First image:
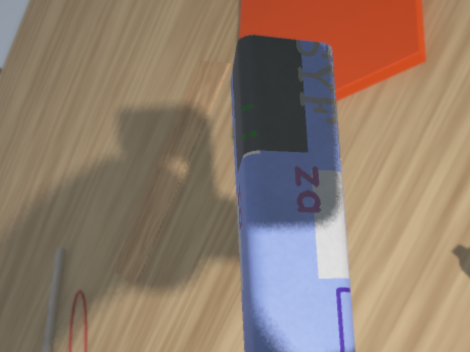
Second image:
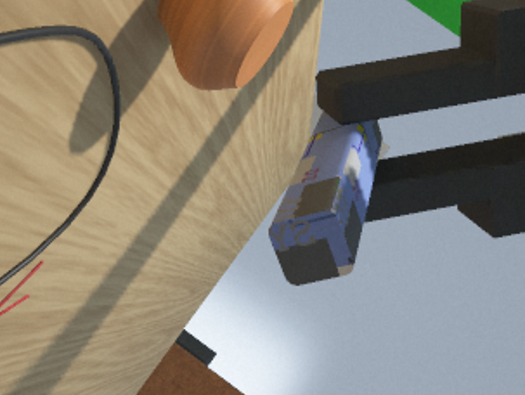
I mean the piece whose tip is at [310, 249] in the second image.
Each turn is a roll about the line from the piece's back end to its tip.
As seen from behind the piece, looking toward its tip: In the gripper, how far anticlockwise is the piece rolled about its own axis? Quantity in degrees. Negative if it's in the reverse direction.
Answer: -14
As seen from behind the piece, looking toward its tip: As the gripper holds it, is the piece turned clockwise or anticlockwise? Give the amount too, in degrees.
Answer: 14 deg clockwise
